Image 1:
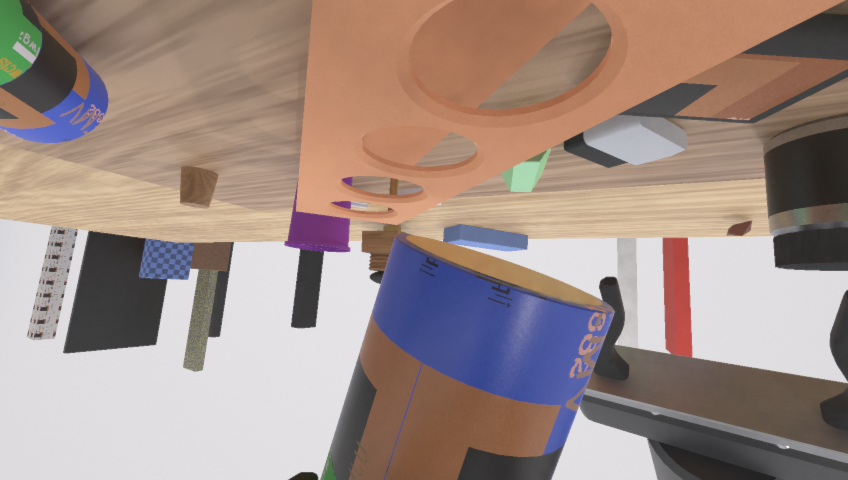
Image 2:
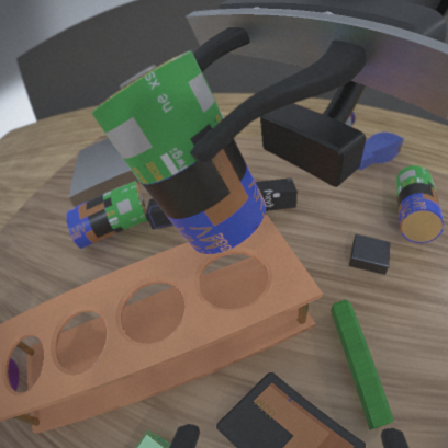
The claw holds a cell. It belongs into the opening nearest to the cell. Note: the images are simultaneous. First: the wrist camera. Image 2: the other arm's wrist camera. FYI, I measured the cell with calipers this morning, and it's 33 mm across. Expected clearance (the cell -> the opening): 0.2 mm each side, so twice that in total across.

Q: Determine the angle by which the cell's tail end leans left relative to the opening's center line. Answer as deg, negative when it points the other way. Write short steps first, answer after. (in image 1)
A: Tip at [498, 265]
30 mm back along its center line: [439, 440]
If it were straight, that would be at [490, 477]
The difference has a component of 55.6 px left
At about 6.71 px/mm, that's 55.6 / 6.71 = 8.3 mm
Its tail end leans asin(8.3 / 30) = 16° that way, so its tip points right
So: 16

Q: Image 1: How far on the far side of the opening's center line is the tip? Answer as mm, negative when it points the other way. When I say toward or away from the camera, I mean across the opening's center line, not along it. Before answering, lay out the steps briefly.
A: Image 1: tip at [498, 265], opening at [503, 77]
Image 2: tip at [226, 220], opening at [232, 276]
Let g be the gap along the axis, d the offset away from image 1's camera, and s the offset to the right in image 1
s ≈ 0.5 mm
In image 1 it looks 26.1 mm out along the axis: 0.83 g + 0.56 d = 26.1
In image 2 it looks 21.2 mm out along the axis: 0.61 g - 0.55 d - 0.57 s = 21.2
Solving: g = 33.1 mm, d = -2.4 mm
So: -2.4

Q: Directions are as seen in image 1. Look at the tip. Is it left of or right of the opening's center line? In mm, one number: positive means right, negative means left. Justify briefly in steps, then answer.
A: Tip at [498, 265], opening at [503, 77]
Gap along the axis ≈ 33.1 mm
Pushed straight in, it lands at [506, 67]
Its miss has a component of 2.8 px right
Scale that way ≈ 6.02 px/mm
Offset = 2.8 / 6.02 = 0.5 mm
So: 0.5

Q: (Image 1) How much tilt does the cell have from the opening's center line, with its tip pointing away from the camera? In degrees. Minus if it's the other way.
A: -10
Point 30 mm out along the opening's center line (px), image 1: [496, 247]
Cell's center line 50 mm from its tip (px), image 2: [156, 107]
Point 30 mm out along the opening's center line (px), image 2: [222, 230]
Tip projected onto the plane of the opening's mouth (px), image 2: [236, 272]

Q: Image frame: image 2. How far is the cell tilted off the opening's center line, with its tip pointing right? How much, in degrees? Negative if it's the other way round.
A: 18

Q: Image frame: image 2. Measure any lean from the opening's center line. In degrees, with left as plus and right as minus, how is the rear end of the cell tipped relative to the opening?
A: +18°
